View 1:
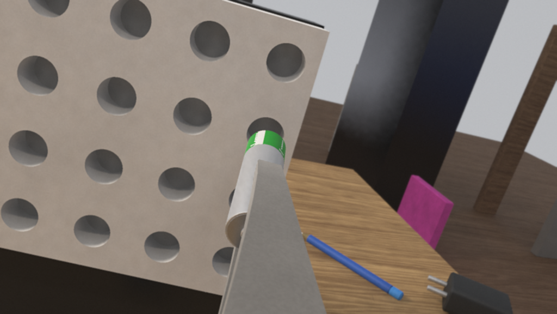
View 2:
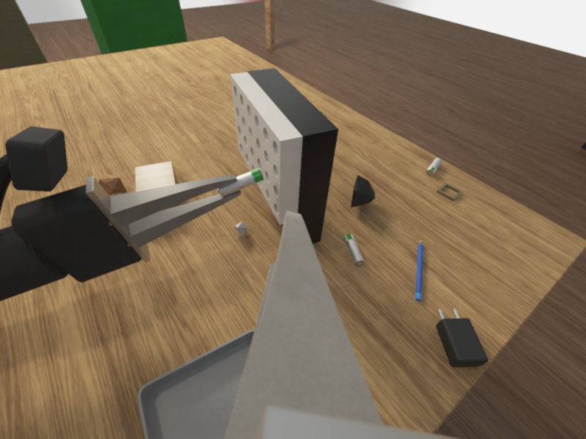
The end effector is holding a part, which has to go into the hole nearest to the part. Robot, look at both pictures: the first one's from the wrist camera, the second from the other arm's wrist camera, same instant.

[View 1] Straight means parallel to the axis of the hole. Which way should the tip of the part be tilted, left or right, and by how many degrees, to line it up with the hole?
Left, 7 degrees
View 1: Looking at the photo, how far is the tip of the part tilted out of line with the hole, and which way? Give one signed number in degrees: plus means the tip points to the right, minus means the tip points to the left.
7°
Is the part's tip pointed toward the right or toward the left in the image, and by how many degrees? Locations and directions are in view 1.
Toward the right, 7°
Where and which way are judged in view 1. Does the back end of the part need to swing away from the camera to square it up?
No
